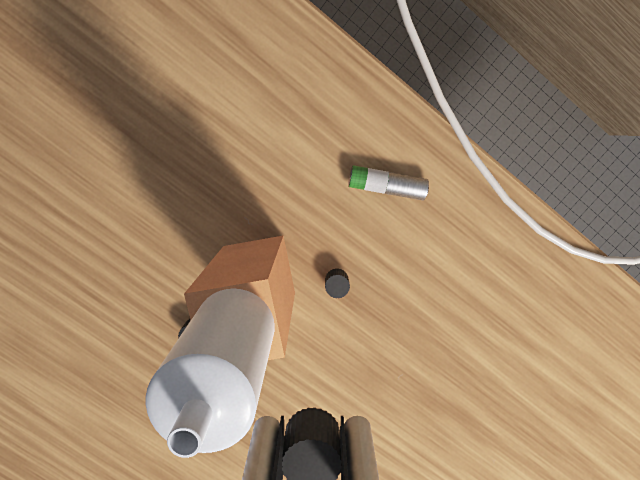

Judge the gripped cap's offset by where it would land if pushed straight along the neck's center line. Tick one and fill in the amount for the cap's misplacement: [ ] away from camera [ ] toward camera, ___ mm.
Toward camera, 15 mm
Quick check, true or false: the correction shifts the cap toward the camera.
False
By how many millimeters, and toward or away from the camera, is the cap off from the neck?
15 mm toward the camera.
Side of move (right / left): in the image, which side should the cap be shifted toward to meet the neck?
Left
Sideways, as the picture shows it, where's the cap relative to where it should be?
Too far right
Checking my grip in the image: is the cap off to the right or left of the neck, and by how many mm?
Right, 37 mm
